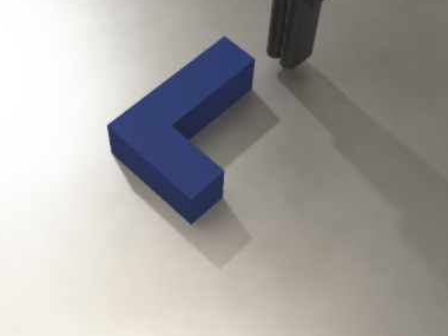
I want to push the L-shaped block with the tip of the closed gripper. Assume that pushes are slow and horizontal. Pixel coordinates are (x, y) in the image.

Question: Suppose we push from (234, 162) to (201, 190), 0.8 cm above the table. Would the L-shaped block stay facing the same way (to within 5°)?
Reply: No.
